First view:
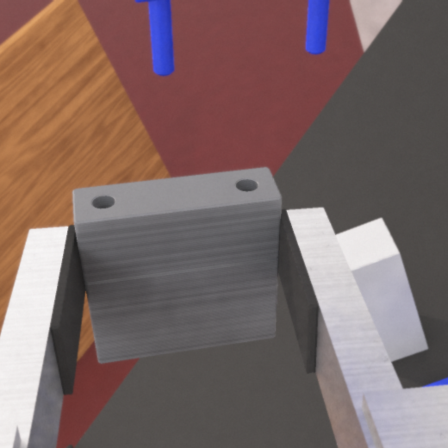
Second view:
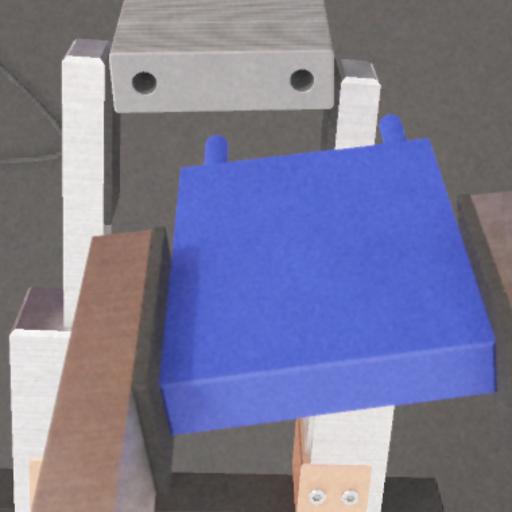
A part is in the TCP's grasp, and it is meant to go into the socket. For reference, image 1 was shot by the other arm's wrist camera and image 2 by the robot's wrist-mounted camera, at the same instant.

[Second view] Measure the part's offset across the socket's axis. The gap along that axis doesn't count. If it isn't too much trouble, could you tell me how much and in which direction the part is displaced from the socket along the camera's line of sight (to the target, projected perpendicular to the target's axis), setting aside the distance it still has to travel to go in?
1.6 mm toward the camera
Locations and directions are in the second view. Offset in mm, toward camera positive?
1.6 mm
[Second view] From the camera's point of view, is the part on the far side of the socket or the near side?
The near side
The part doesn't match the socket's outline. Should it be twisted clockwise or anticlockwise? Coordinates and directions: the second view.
clockwise
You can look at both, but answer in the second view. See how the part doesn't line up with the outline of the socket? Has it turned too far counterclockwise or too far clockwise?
counterclockwise
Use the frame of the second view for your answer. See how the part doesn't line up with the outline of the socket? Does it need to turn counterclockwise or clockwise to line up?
clockwise
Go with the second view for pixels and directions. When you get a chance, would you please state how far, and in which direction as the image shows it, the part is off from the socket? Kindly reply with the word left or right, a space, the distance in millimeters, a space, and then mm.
right 14.6 mm
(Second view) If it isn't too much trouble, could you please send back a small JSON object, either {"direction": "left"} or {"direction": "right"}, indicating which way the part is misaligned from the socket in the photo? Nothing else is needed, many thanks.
{"direction": "right"}
